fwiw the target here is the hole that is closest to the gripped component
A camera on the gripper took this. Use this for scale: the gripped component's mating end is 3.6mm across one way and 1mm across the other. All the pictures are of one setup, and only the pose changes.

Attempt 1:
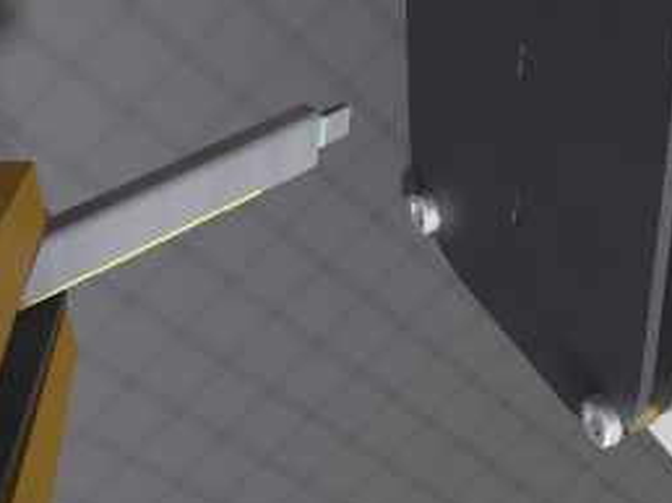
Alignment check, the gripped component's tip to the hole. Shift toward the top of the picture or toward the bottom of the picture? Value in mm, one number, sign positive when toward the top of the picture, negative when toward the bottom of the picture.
+0.6
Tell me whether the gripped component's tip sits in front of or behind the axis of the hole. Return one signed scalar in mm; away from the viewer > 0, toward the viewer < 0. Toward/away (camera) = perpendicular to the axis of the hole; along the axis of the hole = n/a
-1.5

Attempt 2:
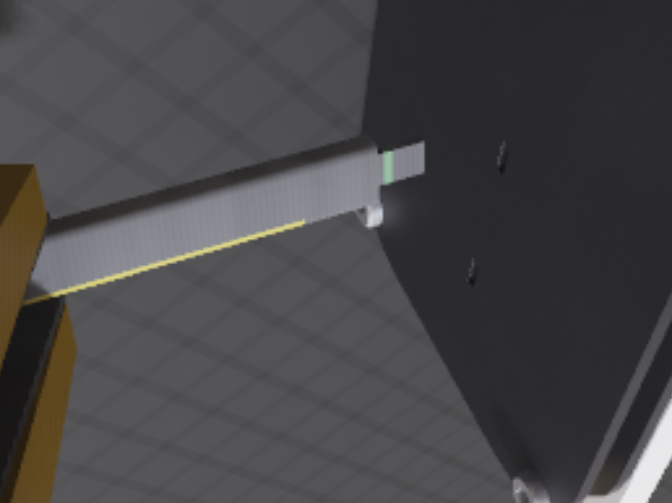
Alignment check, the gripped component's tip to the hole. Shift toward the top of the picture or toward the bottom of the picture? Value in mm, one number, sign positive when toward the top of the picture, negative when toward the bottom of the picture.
-2.6
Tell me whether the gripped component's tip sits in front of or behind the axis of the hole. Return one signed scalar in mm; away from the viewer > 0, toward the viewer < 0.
-5.7
